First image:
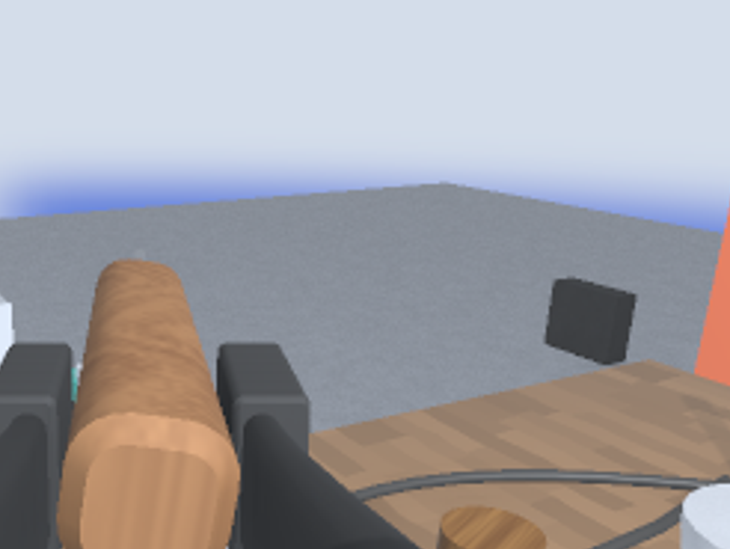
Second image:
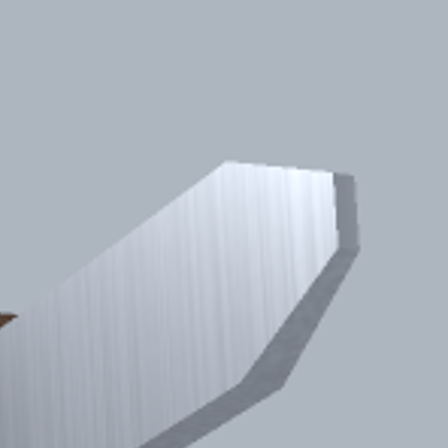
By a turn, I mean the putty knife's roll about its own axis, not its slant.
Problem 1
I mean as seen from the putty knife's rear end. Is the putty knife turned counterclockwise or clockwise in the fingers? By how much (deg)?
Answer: clockwise, 8°
